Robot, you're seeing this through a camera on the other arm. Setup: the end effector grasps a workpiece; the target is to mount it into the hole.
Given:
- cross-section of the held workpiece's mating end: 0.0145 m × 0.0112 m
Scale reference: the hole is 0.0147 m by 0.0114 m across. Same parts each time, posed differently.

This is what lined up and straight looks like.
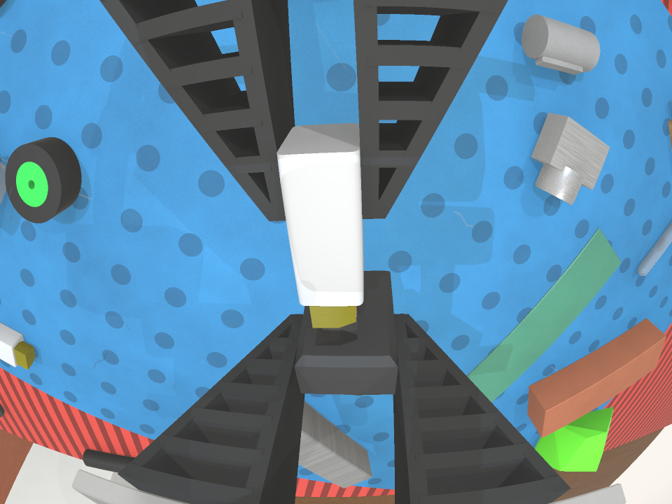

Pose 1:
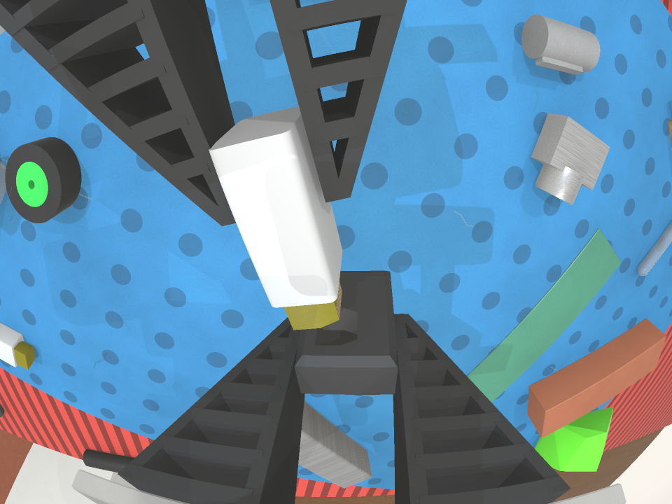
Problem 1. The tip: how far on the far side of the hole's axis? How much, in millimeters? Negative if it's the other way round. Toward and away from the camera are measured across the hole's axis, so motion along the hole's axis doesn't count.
-4.4

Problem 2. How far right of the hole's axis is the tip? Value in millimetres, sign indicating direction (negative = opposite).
-4.3

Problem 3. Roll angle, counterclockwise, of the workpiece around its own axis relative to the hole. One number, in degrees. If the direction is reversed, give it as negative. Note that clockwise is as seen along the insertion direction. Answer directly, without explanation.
-1

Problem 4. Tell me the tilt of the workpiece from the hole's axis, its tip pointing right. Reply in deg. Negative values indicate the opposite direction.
+8

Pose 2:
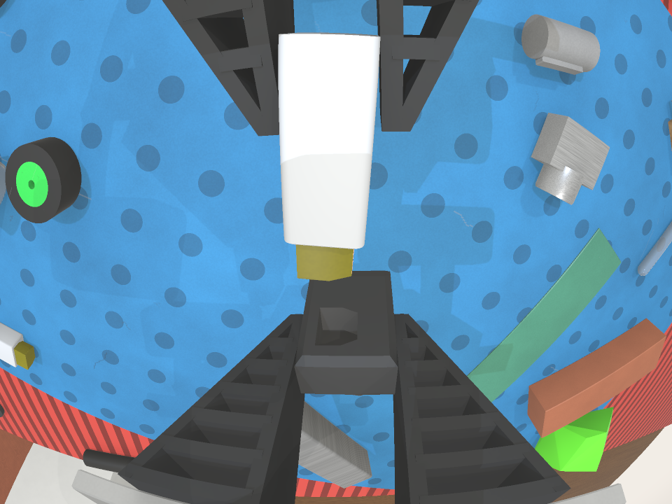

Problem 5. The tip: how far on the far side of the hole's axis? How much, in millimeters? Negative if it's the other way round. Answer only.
-5.6

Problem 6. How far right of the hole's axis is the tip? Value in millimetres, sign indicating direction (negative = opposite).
-1.0

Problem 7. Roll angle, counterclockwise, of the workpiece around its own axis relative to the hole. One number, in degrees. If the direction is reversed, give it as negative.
-2

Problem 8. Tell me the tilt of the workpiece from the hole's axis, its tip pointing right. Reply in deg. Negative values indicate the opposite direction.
-5

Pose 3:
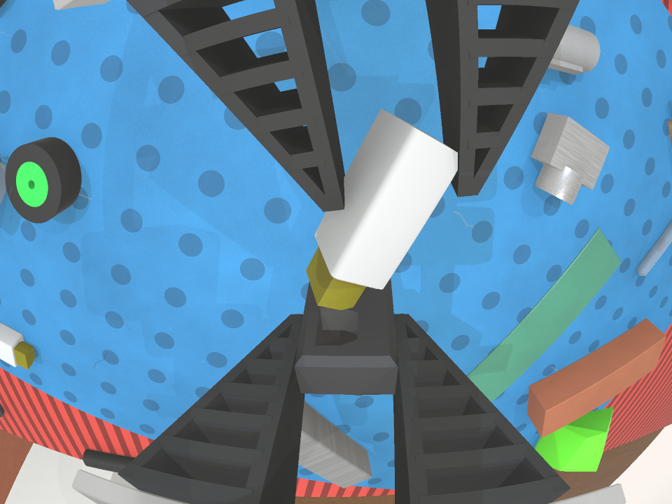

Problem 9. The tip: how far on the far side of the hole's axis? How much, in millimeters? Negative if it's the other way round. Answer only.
+1.8

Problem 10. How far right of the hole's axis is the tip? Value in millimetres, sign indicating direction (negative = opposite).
-1.3

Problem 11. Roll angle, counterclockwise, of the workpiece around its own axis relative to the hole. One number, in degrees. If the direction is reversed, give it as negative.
+18

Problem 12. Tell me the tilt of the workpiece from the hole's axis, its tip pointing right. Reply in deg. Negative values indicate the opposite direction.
-30

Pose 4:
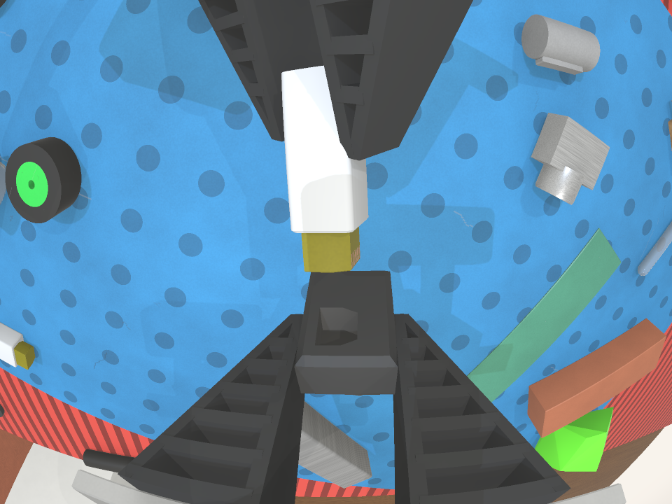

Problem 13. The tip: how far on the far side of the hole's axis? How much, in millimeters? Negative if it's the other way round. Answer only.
+3.2

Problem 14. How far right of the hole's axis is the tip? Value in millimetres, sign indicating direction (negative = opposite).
+0.6

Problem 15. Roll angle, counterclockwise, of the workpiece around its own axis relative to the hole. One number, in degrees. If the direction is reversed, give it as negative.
-11

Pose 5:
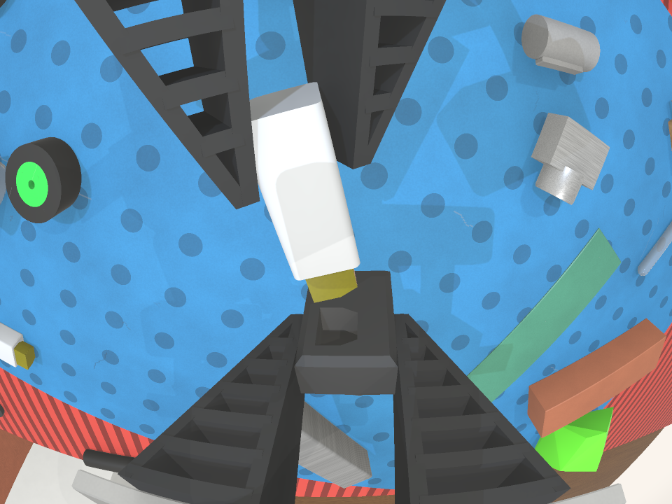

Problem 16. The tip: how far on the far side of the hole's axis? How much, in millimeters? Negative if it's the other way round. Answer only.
+1.9

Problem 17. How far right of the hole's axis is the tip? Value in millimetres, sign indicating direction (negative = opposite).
+0.1

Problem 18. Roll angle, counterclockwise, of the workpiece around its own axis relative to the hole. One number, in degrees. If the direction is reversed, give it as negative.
+8

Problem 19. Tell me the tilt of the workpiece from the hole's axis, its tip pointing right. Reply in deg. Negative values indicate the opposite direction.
+9

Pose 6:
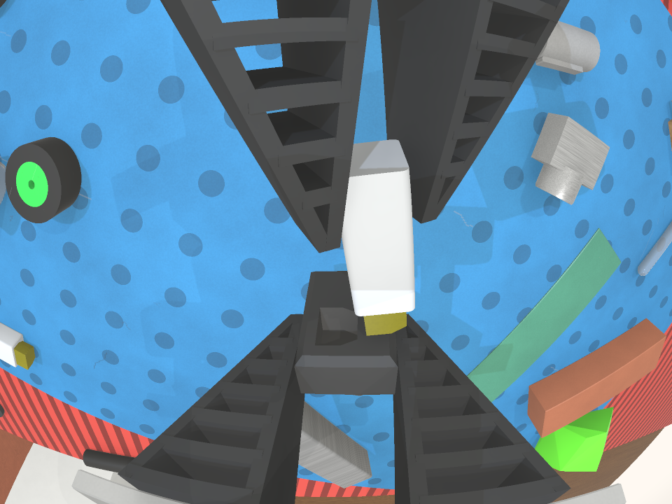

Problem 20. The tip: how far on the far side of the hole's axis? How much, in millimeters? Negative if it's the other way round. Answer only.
+2.2

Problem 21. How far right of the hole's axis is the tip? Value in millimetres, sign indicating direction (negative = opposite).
+13.7

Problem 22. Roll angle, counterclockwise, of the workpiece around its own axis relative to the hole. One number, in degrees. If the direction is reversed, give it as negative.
+1

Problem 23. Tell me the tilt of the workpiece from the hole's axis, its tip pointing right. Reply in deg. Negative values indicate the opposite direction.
+6

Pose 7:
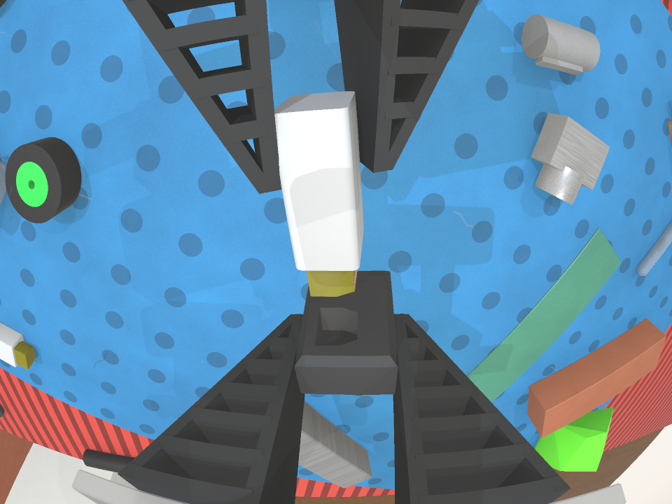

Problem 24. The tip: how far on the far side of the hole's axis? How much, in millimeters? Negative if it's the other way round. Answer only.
+4.7

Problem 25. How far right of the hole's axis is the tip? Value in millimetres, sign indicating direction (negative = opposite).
+0.6

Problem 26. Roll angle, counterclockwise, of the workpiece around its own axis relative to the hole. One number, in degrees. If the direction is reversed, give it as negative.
-4

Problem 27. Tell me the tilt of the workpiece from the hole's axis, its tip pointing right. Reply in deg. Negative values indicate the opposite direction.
+2
